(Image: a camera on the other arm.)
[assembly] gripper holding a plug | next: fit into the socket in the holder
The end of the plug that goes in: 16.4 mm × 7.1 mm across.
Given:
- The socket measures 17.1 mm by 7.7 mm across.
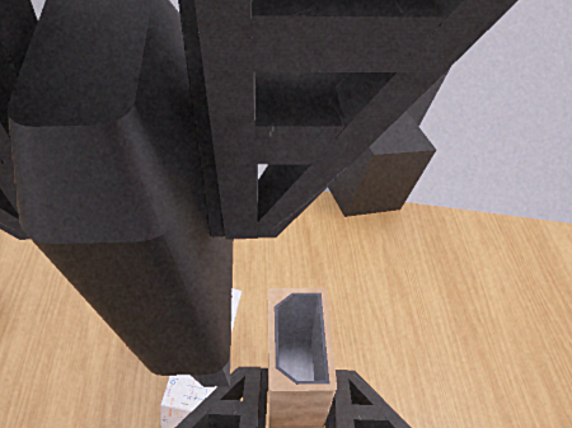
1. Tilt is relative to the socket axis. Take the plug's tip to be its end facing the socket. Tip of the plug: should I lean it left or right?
Left.
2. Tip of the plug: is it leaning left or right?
Right.
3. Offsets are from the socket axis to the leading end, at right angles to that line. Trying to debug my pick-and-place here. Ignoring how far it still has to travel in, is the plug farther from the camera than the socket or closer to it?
Closer
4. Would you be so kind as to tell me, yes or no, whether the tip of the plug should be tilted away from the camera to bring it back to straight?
No
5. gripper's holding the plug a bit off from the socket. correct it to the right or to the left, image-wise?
to the right
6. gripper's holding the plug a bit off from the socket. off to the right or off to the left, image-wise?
to the left
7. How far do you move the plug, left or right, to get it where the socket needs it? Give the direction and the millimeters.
15.4 mm right
